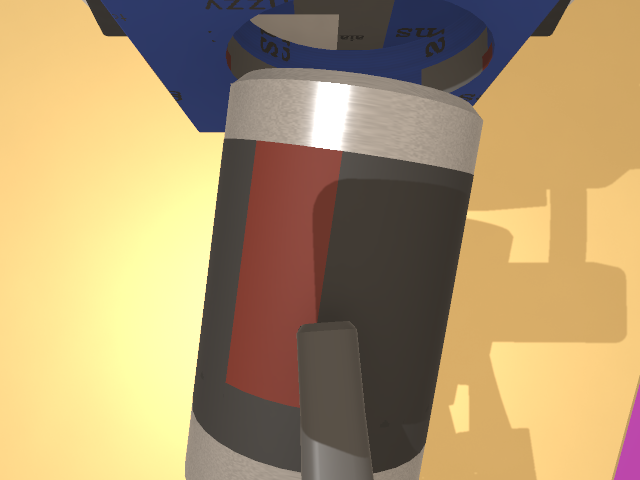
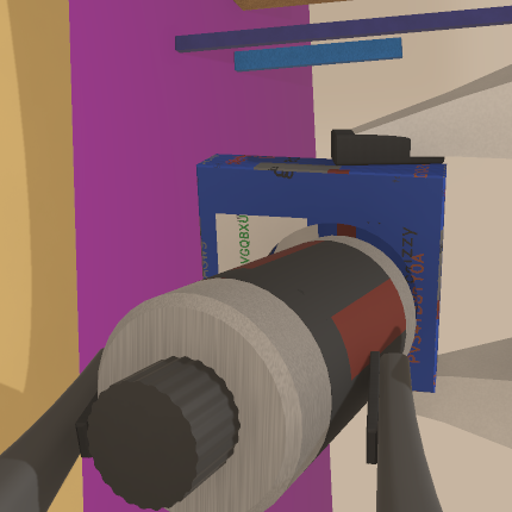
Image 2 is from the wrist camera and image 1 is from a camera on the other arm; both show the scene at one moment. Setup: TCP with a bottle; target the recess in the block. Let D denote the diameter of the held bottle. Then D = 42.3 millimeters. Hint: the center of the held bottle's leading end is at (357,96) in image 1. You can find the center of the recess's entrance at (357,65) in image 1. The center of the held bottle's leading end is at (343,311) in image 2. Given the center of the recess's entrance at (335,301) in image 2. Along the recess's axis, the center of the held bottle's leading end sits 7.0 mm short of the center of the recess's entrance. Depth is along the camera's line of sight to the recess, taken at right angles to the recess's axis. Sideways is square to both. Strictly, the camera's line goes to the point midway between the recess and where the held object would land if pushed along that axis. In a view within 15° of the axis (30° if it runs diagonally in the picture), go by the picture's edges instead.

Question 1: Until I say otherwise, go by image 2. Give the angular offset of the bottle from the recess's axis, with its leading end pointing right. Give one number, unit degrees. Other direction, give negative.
15

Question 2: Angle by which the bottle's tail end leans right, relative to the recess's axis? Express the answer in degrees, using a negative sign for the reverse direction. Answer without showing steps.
-15

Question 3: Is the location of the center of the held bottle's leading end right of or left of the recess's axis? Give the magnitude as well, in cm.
0.30 cm right

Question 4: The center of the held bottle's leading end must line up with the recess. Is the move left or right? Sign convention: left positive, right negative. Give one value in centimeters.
0.30

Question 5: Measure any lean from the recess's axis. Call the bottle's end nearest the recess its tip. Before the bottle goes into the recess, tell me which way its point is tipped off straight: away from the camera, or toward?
Away

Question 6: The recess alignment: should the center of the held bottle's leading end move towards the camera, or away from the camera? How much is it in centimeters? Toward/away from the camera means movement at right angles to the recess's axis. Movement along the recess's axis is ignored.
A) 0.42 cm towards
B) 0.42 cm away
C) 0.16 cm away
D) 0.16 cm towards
C

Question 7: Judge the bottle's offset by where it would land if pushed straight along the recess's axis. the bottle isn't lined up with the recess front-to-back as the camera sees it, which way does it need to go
back, away from the camera
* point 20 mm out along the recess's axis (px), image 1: (358,176)
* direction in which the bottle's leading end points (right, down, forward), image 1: [0.14, -0.98, -0.12]
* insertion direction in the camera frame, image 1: [0.00, -0.99, 0.10]
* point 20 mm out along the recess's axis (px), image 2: (321,333)
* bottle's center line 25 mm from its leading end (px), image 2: (302,338)
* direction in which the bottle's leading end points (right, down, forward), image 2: [0.34, -0.12, 0.93]
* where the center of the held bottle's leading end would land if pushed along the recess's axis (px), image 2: (347,300)
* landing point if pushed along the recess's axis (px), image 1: (356,57)

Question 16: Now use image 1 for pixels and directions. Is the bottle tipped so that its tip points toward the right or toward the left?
Its tip points toward the right.

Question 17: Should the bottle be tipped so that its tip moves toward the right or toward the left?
Its tip should move toward the left.
